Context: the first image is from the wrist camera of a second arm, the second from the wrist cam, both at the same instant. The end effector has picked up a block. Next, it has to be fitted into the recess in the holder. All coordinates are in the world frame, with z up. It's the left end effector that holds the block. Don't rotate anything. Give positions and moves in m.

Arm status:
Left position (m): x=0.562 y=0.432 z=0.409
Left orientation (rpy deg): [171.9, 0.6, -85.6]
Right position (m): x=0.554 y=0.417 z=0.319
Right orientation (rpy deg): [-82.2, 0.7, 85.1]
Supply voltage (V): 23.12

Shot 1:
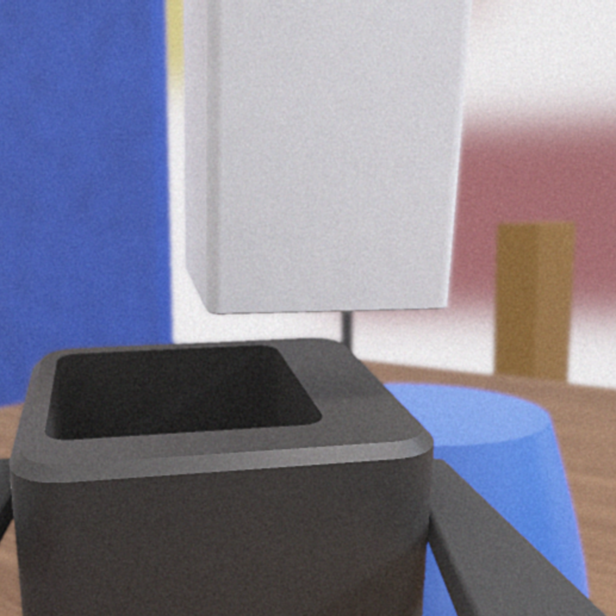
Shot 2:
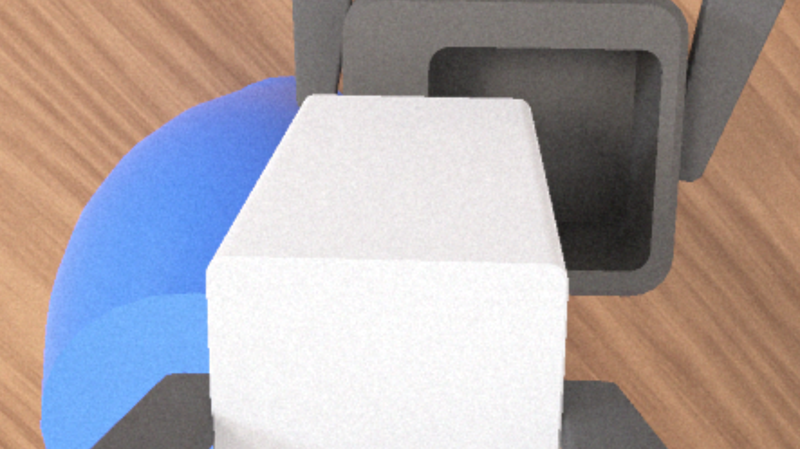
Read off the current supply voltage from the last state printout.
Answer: 23.12 V
